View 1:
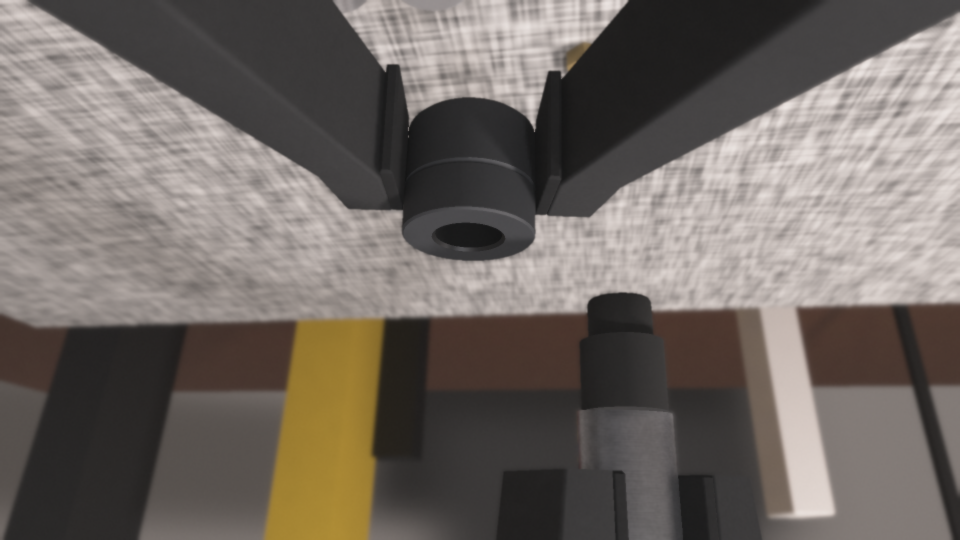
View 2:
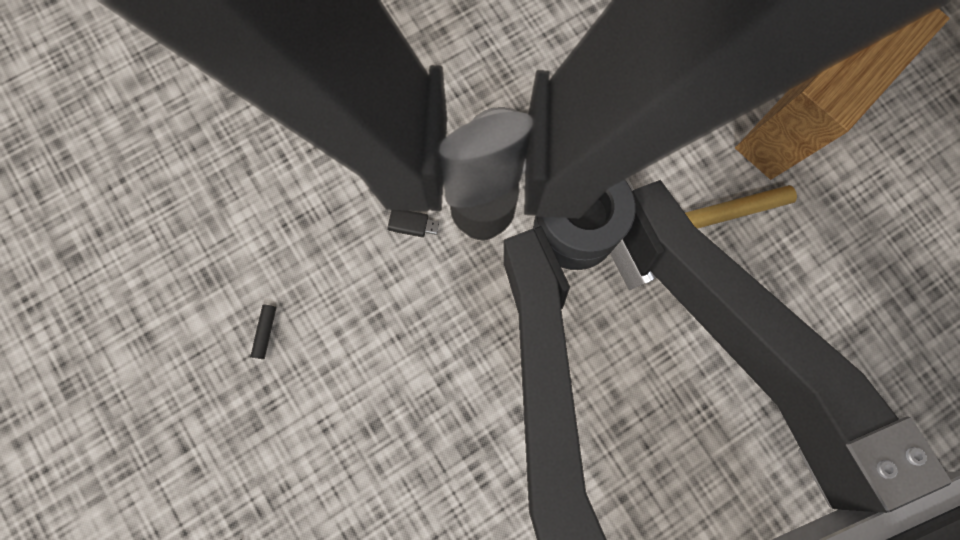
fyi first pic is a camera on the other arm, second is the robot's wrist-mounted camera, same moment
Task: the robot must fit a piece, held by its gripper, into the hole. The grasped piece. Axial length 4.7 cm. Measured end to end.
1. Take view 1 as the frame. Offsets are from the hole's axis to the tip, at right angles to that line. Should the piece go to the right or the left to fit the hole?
It should go to the left.
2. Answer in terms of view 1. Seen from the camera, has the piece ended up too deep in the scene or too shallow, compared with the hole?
Too deep
